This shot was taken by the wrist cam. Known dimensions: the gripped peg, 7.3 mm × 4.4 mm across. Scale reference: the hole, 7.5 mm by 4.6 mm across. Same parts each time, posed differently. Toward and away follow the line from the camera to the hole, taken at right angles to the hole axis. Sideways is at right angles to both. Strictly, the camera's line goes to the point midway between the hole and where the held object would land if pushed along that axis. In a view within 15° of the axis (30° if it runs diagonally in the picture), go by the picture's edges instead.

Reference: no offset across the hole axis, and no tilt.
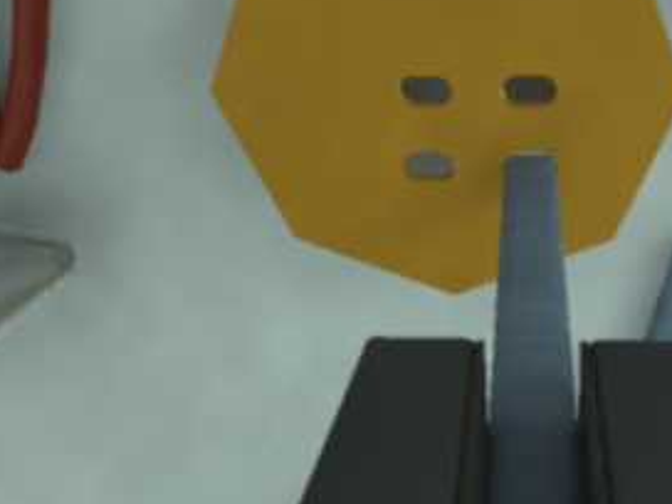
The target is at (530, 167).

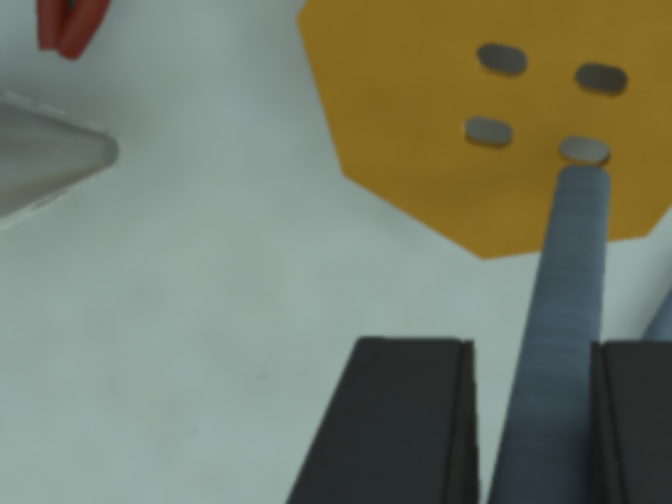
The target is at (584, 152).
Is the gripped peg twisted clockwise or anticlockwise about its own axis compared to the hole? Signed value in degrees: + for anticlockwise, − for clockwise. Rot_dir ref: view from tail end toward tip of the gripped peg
+11

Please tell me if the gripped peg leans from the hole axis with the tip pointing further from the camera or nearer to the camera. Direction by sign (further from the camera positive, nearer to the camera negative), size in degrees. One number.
+2

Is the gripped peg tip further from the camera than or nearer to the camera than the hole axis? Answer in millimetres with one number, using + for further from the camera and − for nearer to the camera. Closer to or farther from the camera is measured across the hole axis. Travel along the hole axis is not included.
+2

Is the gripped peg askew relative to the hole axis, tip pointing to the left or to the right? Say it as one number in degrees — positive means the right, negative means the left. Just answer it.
+6
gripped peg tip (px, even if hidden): (584, 178)

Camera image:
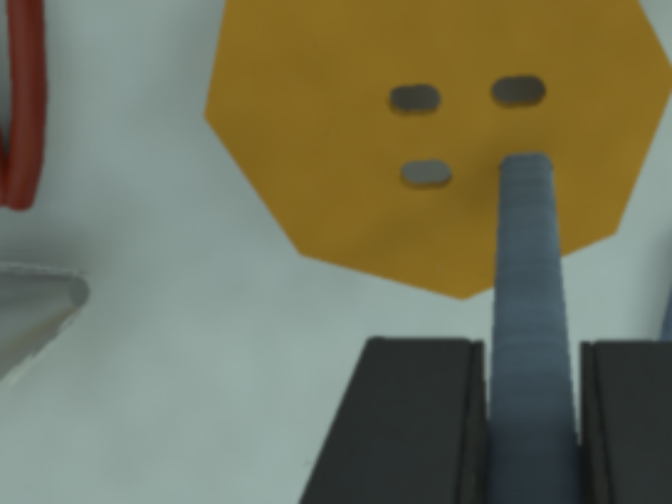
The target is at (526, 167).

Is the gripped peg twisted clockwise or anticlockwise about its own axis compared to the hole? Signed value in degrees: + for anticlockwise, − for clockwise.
0

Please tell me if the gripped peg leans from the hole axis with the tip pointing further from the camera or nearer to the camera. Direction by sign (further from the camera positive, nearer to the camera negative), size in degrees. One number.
0

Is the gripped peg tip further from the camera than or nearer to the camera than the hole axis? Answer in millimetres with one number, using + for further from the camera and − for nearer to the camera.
0

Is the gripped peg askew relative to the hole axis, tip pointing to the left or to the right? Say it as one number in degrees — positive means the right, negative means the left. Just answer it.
-1
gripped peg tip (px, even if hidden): (526, 168)

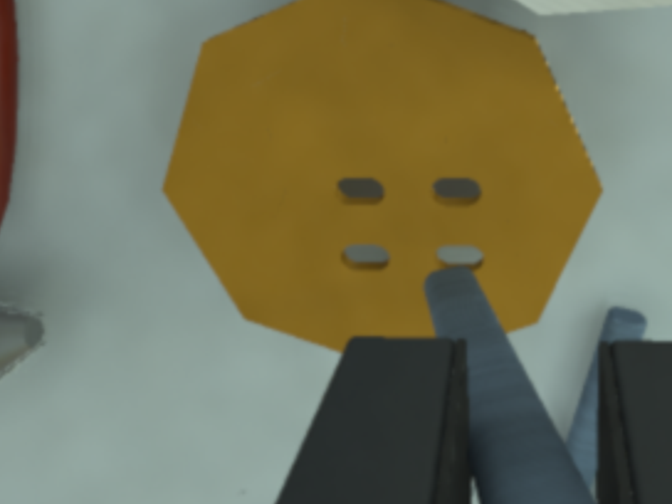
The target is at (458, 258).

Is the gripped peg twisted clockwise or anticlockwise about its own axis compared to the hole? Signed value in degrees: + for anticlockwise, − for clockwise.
+6

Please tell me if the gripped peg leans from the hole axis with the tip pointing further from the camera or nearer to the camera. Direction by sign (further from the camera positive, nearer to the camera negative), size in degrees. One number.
+24

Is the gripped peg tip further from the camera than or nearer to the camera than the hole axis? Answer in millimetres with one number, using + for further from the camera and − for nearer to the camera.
-1

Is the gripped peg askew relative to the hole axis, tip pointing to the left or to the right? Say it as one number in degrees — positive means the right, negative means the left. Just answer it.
-9
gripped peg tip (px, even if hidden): (449, 283)

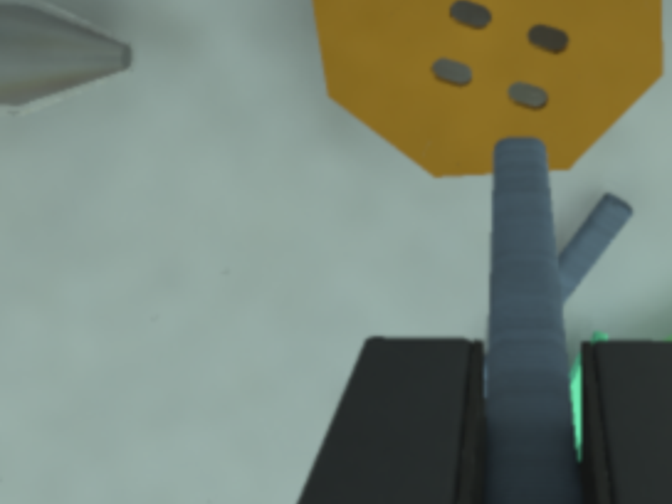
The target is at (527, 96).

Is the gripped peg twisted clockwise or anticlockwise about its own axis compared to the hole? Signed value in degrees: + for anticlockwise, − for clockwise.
+19

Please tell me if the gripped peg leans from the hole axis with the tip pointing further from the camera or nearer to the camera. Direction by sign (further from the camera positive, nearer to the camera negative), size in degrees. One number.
-4

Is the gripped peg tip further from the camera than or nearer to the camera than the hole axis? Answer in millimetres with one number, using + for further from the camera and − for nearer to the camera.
-4

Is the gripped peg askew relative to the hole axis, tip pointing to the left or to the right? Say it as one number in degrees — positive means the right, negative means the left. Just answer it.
-2
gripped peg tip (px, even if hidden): (519, 149)

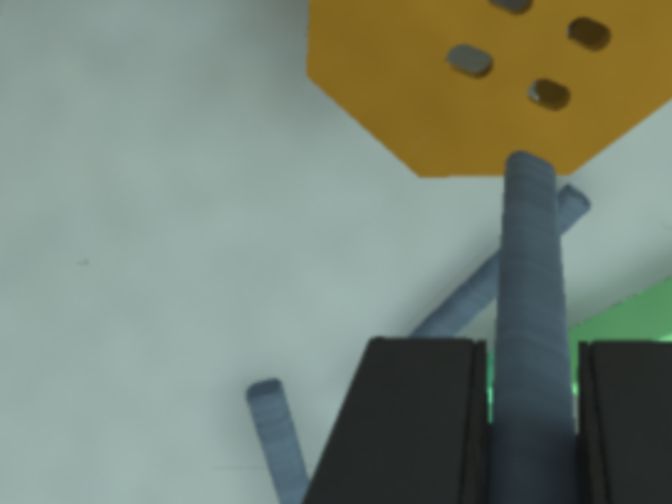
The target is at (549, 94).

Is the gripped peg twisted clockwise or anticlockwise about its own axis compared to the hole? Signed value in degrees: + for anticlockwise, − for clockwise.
+4

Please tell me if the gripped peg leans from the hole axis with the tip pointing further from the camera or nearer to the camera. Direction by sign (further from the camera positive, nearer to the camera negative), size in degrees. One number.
+14

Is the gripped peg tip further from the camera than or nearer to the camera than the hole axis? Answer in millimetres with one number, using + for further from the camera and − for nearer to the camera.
+1

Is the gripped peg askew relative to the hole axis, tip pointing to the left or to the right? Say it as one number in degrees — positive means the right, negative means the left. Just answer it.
+10
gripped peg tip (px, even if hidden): (530, 167)

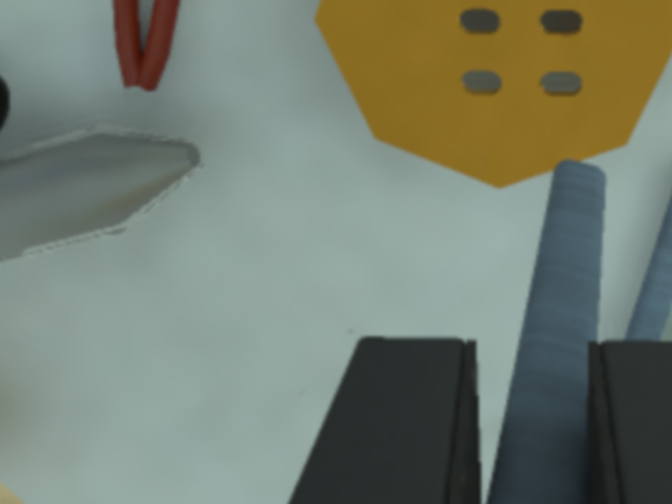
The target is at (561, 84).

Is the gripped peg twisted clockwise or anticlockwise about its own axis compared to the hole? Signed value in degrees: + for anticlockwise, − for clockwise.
-12

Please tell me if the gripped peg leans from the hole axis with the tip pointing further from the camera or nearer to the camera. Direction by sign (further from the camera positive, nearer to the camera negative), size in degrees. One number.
+1

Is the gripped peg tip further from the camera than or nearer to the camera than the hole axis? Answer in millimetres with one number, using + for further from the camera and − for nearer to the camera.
+2

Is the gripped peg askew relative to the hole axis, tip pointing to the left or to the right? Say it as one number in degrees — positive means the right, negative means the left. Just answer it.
+4
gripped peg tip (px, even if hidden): (580, 175)

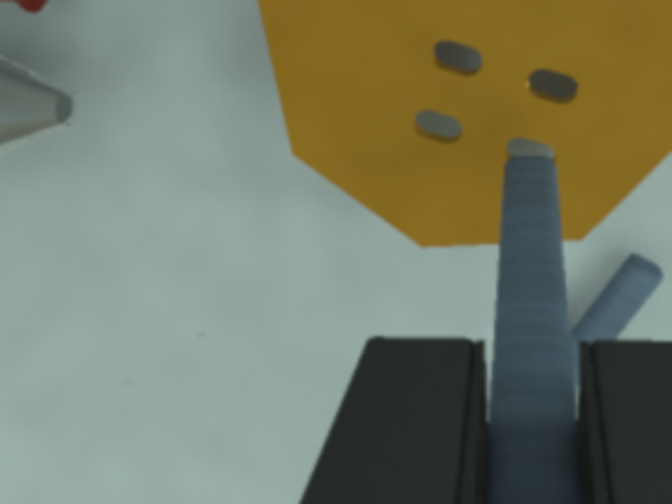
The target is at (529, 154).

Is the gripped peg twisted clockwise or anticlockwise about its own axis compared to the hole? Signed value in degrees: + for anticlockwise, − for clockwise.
+17

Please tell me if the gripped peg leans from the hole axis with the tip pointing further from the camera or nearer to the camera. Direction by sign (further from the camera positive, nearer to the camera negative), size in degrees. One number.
+2

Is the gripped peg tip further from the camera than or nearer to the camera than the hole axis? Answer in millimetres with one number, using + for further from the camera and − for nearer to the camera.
-1

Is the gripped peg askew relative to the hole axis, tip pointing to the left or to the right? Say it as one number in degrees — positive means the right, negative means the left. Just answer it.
-3
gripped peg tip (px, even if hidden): (530, 167)
